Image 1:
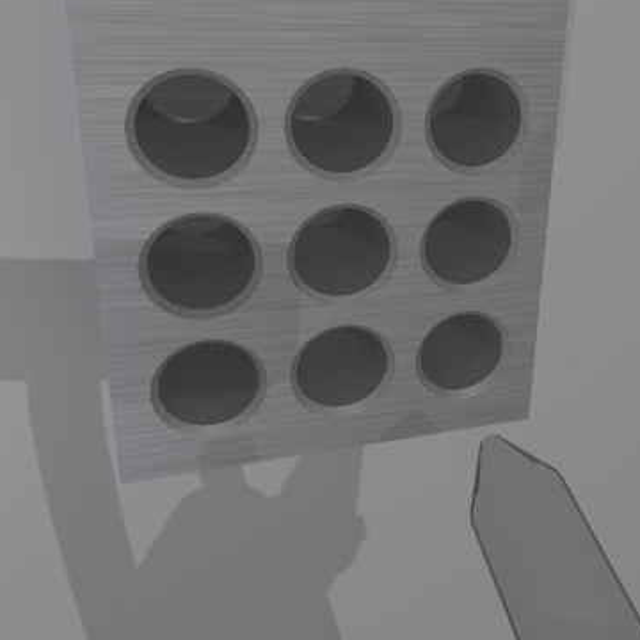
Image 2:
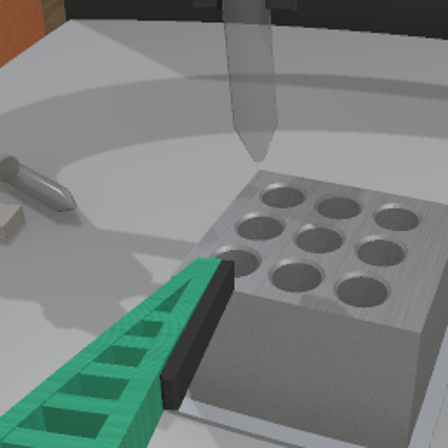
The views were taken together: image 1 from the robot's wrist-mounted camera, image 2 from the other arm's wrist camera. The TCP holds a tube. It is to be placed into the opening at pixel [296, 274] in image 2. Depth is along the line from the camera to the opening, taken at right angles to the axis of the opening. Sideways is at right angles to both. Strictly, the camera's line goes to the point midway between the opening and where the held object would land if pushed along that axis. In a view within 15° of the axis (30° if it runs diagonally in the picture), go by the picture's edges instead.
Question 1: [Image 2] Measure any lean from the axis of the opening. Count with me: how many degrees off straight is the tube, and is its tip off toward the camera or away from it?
2.8 degrees, toward the camera.

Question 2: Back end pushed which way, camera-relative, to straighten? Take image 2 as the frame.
Toward the camera.

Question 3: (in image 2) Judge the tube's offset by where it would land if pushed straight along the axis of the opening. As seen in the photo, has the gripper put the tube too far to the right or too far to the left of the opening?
It has put it too far to the left.

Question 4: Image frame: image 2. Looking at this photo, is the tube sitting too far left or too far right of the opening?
It's sitting too far left.

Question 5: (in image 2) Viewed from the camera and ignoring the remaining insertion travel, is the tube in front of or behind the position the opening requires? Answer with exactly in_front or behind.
behind

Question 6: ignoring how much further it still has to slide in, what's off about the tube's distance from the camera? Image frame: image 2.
it's too far

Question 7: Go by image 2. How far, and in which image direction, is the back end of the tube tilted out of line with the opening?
2.8° to the left

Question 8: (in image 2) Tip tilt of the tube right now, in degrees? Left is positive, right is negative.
-2.8°
